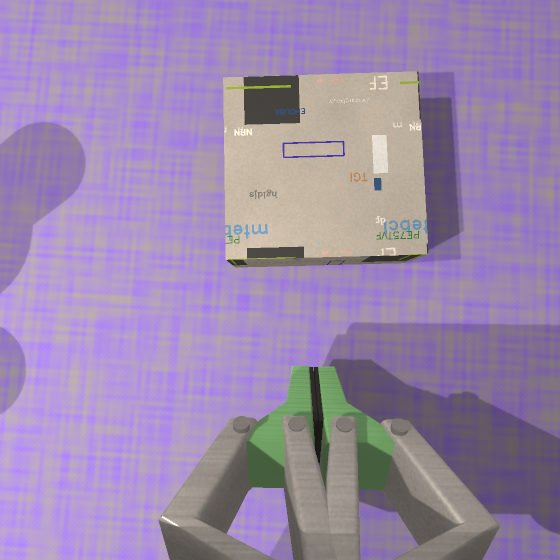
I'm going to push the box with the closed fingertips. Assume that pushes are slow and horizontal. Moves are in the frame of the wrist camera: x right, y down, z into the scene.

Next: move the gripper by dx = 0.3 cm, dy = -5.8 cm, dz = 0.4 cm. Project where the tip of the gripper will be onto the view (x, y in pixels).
(320, 226)

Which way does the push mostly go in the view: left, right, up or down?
up

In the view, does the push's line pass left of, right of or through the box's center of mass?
Through it

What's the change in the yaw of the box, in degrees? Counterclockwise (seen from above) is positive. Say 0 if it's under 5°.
0

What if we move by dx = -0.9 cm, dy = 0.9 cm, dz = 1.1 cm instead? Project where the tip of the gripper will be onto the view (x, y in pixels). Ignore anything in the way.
(286, 405)
